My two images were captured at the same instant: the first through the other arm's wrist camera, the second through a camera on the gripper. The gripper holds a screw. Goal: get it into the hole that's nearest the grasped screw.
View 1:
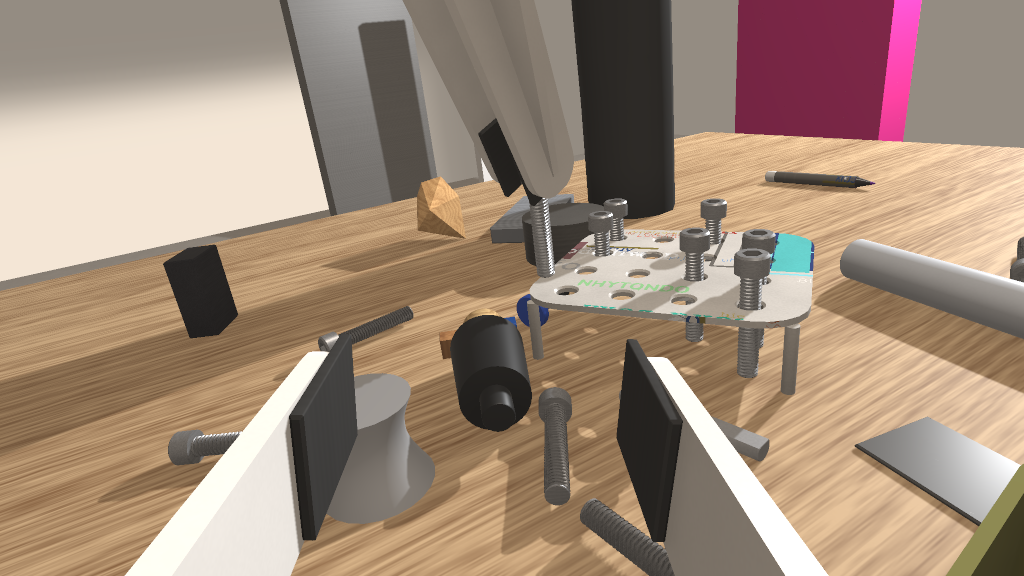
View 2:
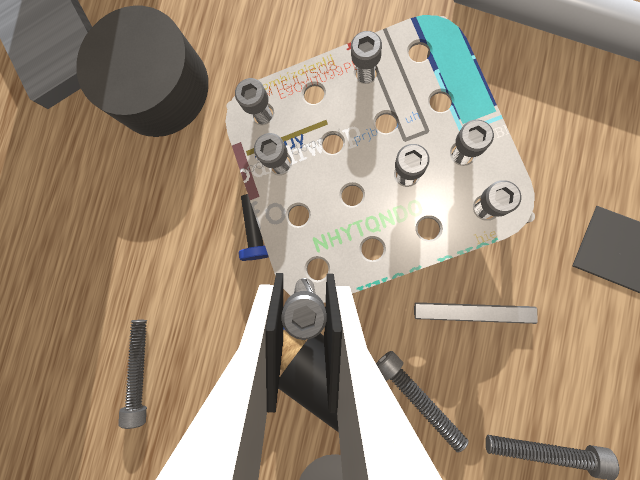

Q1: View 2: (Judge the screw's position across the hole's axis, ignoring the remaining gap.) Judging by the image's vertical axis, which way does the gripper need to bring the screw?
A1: Up
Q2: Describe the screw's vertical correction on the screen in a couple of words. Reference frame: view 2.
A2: Move it up
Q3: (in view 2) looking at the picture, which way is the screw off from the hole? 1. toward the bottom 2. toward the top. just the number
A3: 1
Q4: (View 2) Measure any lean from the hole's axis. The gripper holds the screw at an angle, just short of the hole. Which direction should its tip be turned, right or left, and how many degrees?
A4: Right, 9 degrees
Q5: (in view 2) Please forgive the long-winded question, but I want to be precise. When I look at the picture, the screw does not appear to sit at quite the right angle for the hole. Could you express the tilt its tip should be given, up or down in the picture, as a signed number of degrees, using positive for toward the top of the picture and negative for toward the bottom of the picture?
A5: -9°
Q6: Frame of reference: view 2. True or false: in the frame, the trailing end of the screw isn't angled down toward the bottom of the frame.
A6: False
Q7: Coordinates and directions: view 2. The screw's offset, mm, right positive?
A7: -4 mm
